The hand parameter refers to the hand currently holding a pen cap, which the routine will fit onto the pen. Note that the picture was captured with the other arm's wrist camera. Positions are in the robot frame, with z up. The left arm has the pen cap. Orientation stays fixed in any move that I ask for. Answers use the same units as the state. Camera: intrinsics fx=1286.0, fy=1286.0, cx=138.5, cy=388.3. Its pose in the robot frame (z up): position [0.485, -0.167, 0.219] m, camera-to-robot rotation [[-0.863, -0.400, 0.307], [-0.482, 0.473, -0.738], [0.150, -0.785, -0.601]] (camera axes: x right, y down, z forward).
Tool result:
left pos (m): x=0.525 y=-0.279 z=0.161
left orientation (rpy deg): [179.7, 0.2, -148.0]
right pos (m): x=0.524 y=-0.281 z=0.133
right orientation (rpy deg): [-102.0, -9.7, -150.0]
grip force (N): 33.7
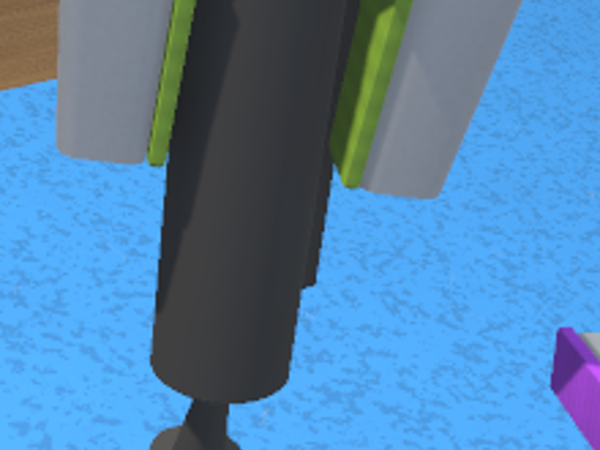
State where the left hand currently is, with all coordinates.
x=0.525 y=-0.279 z=0.161

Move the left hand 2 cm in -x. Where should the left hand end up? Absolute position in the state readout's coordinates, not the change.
x=0.505 y=-0.279 z=0.161
